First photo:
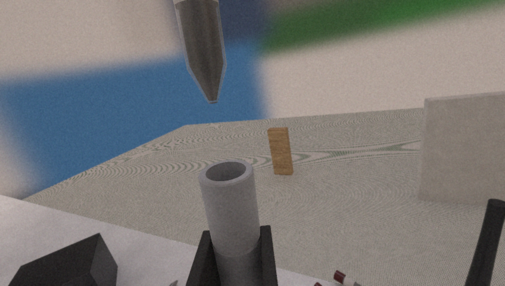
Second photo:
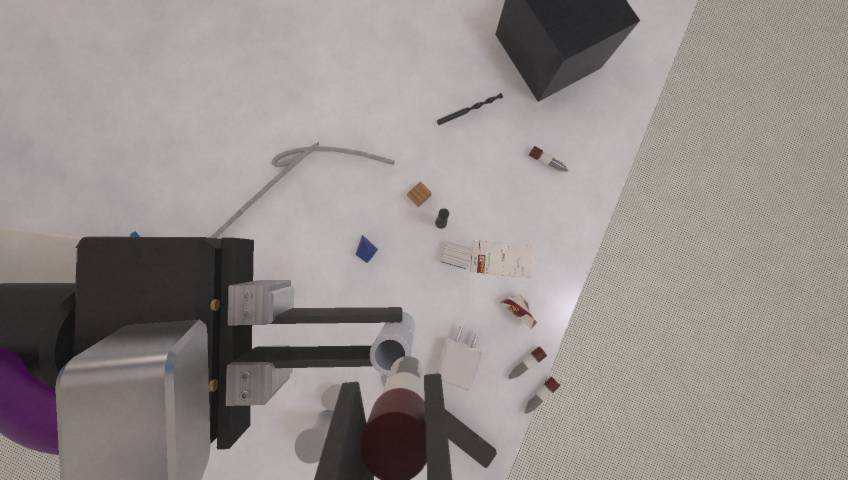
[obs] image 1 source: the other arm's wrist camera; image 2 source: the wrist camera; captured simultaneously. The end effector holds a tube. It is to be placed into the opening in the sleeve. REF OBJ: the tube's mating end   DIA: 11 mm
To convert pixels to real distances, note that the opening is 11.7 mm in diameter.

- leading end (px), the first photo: (213, 102)
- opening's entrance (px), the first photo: (225, 170)
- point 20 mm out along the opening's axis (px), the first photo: (214, 100)
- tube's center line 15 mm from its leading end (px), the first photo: (203, 47)
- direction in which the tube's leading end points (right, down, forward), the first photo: [0.10, 0.93, 0.35]
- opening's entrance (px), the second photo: (390, 355)
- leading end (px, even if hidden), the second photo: (409, 364)
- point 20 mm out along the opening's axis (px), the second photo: (383, 372)
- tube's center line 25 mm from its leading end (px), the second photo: (404, 394)
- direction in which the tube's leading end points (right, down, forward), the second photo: [0.01, 0.04, 1.00]
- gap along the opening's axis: 18 mm
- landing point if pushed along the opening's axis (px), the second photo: (411, 349)
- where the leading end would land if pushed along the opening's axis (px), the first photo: (222, 159)
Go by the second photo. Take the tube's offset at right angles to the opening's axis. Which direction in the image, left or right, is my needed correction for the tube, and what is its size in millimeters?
Left, 8 mm
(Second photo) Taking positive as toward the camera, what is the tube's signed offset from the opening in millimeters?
+4 mm
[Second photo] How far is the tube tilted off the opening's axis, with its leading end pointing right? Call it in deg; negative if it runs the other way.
0
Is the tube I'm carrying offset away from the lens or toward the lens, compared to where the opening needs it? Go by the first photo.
It's offset away from the lens.
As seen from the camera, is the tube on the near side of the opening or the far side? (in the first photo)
far
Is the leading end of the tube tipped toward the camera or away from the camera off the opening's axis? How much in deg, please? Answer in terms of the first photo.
0°
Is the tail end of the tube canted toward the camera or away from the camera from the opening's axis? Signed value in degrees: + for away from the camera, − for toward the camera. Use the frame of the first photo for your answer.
0
